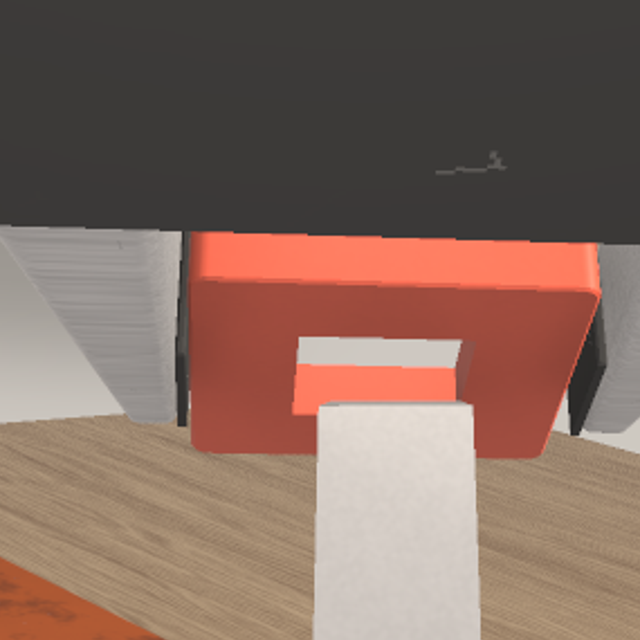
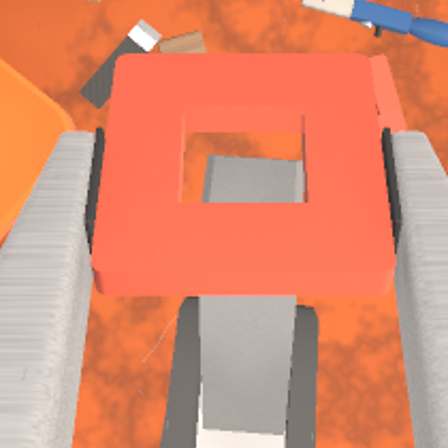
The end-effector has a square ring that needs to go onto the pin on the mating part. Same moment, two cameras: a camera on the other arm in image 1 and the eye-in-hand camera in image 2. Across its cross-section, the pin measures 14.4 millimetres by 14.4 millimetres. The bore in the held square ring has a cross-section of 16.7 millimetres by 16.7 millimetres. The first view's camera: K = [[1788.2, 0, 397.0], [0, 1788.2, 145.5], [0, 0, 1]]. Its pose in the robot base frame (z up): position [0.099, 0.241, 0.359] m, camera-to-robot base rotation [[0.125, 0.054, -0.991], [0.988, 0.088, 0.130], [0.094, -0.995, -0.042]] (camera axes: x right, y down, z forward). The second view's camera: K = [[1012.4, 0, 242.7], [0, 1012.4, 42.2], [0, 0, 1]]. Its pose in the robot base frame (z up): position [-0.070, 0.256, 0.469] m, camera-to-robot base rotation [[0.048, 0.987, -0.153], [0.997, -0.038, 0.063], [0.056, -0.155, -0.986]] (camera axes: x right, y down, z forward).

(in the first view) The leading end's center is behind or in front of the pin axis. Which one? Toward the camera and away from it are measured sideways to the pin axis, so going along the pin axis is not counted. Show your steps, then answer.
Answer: The first view: leading end at (381, 378), pin at (395, 430)
The second view: leading end at (243, 178), pin at (253, 190)
Let g be the gap along the axis, d the offset away from the first view's camera, and s the offset to the right in the first view
s ≈ -1.3 mm
In the first view it looks 5.0 mm out along the axis: 0.89 g - 0.46 d = 5.0
In the second view it looks 1.6 mm out along the axis: 0.64 g + 0.77 d - 0.04 s = 1.6
Solving: g = 4.7 mm, d = -1.9 mm
=> In front
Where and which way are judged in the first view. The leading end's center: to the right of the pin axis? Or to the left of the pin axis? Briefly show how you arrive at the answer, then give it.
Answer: Leading end at (381, 378), pin at (395, 430)
Gap along the axis ≈ 4.6 mm
Pushed straight on, it lands at (381, 421)
Its miss has a component of 13.6 px to the left
Scale that way ≈ 10.39 px/mm
Offset = 13.6 / 10.39 = 1.3 mm
=> Left
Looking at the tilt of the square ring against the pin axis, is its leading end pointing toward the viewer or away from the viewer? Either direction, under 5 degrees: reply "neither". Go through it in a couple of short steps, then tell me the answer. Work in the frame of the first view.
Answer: Leading end at (381, 378)
10 mm back along its center line: (380, 288)
If it were straight, that would be at (381, 291)
The difference has a component of 2.3 px toward the viewer
At about 5.26 px/mm, that's 2.3 / 5.26 = 0.4 mm
Its tail end leans asin(0.4 / 10) = 2° that way, so its leading end points away from the viewer
=> neither
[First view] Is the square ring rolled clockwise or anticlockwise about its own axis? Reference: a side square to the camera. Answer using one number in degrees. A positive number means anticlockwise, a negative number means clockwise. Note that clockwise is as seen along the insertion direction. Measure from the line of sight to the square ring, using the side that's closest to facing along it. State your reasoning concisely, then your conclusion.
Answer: Across its leading end, its midline runs from (189, 374) to (570, 383)
Square to the camera, that would run from (190, 381) to (572, 376)
So it's rolled about 5° anticlockwise
=> 5
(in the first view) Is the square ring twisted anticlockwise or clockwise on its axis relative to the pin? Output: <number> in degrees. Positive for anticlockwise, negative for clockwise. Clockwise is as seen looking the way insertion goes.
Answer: 4
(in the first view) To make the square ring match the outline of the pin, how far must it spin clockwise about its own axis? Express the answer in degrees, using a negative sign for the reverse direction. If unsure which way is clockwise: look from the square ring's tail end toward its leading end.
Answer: 4
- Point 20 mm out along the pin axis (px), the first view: (393, 256)
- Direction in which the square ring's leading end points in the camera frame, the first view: [0.02, 0.83, -0.56]
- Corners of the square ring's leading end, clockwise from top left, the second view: (119, 79), (366, 79), (392, 297), (93, 297)
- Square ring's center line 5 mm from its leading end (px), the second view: (243, 154)
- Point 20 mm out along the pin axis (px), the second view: (256, 89)
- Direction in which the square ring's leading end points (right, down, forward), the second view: [0.00, 0.71, 0.70]
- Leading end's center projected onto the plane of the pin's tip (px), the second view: (242, 199)
